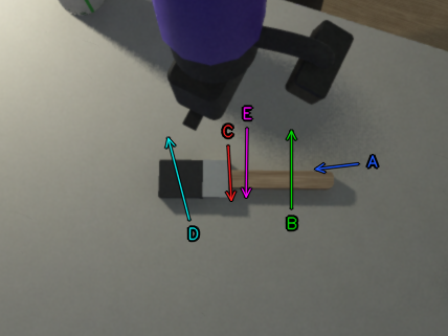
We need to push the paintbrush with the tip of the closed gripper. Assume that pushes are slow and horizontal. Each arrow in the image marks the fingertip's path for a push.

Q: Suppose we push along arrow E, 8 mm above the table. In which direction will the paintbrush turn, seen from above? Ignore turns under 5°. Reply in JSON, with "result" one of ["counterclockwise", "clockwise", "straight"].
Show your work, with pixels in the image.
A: The push goes from (247, 128) to (246, 196).
In the image, it goes mostly down.
The center of mass is at (232, 179).
The push's line passes right of the center of mass.
Pushing down, right of the center of mass, turns it clockwise.
Answer: {"result": "clockwise"}
